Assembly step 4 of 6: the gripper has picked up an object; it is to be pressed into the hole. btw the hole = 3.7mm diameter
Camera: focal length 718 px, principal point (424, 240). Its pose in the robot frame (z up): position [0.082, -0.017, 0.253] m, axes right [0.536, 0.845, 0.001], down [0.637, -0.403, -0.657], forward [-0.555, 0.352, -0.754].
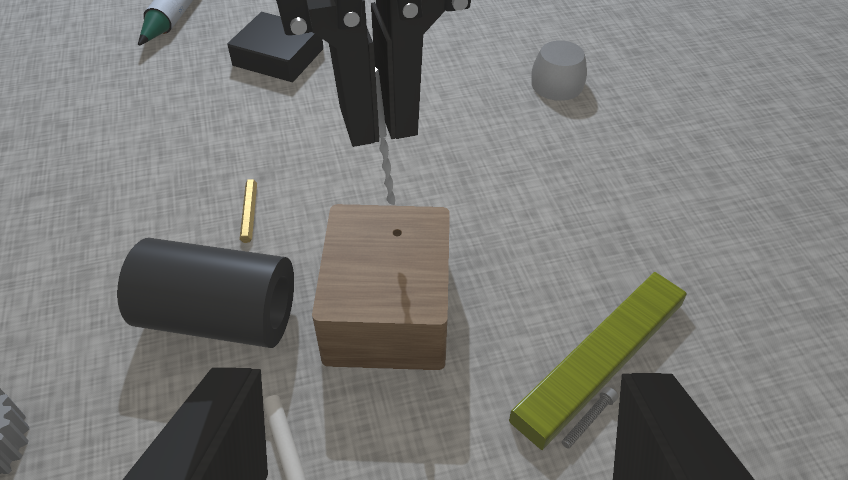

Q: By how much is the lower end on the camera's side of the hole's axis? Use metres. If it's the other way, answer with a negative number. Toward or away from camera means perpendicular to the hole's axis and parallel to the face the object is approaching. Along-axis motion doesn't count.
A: 0.000
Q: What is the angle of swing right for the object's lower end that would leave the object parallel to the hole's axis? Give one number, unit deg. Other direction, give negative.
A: -4
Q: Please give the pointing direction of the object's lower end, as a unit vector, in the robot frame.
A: [0.04, 0.05, -1.00]
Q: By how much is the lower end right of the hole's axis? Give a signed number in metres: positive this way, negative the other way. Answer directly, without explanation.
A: -0.002
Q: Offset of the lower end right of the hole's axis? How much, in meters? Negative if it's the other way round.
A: -0.002
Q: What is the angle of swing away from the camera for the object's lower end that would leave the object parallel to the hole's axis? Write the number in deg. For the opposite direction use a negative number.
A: 1
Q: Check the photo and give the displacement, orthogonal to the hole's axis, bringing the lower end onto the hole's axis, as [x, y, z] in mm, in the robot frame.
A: [0.5, 1.8, 0.0]
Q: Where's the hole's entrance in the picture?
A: (397, 232)
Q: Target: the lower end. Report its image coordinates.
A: (391, 202)
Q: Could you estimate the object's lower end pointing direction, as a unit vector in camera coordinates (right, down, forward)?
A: [0.06, 0.67, 0.74]
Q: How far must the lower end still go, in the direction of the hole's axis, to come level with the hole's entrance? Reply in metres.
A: 0.018 m
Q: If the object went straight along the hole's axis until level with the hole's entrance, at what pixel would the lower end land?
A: (392, 233)
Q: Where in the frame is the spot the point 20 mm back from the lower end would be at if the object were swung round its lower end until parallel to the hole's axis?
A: (389, 165)
